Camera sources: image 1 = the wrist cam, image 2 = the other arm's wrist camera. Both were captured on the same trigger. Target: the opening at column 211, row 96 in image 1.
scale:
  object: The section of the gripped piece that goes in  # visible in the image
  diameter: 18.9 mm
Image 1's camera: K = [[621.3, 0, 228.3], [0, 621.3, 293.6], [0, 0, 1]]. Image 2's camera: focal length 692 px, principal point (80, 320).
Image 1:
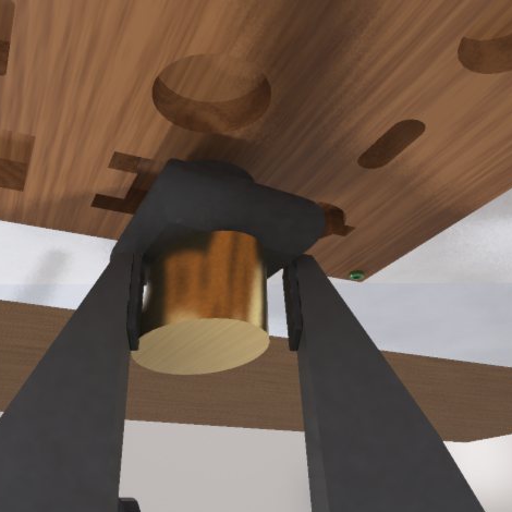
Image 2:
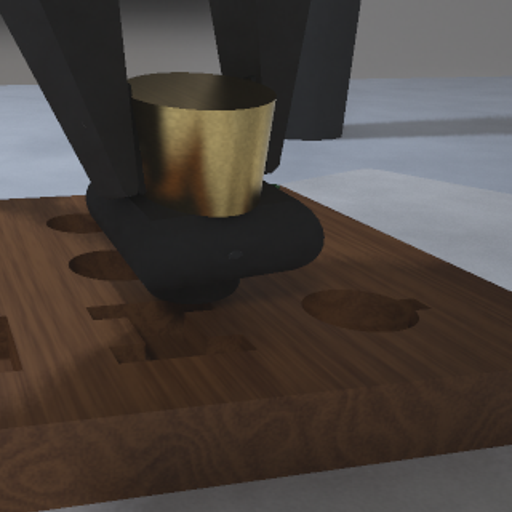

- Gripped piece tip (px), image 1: (213, 183)
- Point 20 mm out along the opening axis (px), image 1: (211, 193)
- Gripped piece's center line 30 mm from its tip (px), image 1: (199, 314)
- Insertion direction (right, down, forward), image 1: [-0.01, -0.93, 0.37]
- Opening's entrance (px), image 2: (115, 264)
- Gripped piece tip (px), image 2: (191, 284)
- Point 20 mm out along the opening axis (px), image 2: (117, 176)
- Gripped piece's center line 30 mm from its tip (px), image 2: (191, 131)
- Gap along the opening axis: 2.8 mm
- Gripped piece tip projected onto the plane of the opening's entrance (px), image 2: (190, 297)
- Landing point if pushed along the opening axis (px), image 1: (213, 172)
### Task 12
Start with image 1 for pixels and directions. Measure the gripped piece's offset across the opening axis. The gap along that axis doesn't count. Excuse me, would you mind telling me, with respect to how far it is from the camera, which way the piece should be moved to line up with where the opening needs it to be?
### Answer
Nearer the camera
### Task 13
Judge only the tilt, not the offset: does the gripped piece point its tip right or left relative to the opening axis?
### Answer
Right
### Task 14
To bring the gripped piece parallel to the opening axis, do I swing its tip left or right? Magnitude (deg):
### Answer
Left, 5°
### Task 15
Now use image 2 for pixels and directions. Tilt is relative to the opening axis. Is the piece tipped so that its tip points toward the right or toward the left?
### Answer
Its tip points toward the right.
